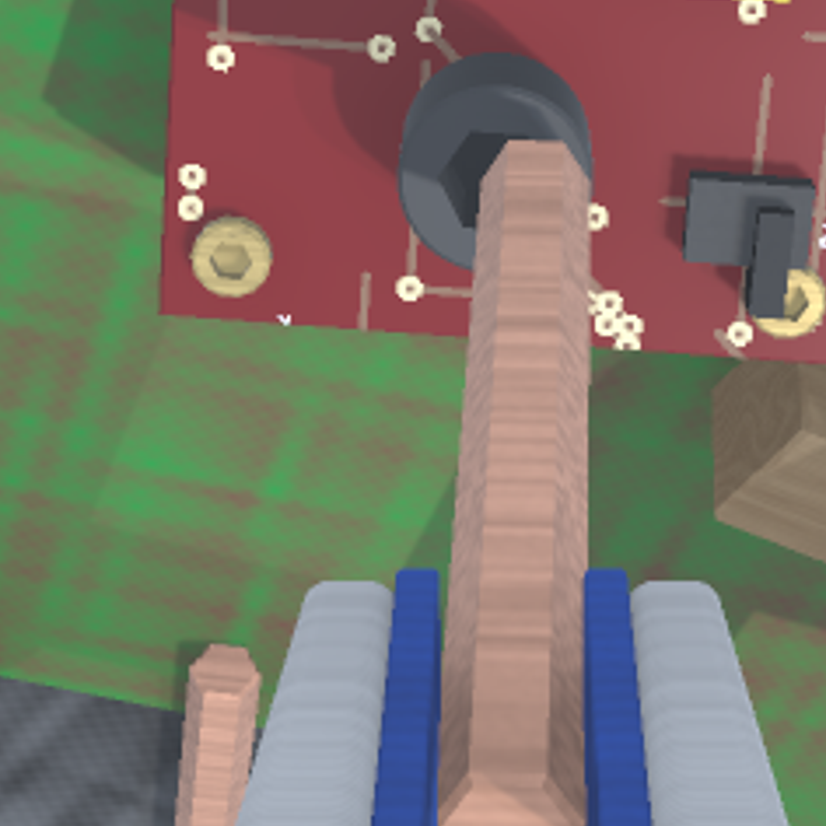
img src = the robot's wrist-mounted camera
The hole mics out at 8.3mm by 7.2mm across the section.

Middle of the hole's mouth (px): (495, 181)
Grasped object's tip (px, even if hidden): (535, 178)
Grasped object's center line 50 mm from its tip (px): (514, 661)
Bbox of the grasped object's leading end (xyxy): [491, 143, 579, 213]
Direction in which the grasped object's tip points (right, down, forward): [0.03, -0.49, 0.87]
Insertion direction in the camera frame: [0.00, -0.26, 0.97]
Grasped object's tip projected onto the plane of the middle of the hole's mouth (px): (535, 170)
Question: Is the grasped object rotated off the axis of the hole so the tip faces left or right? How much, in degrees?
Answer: Right, 1.8 deg
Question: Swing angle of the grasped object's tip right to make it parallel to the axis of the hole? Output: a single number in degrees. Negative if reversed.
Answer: -1.8
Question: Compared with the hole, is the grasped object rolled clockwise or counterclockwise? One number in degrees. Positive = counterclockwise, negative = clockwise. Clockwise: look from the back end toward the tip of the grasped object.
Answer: 4.5
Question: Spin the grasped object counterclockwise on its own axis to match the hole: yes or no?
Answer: No
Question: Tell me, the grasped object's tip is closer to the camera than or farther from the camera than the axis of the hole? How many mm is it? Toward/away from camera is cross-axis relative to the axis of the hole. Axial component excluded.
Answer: Closer, 1 mm
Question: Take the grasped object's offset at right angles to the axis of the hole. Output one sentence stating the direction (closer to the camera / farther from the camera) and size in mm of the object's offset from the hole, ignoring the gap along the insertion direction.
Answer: The object is 1 mm closer to the camera.
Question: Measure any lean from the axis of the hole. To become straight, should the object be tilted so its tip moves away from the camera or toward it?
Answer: It should be tilted so its tip moves away from the camera.
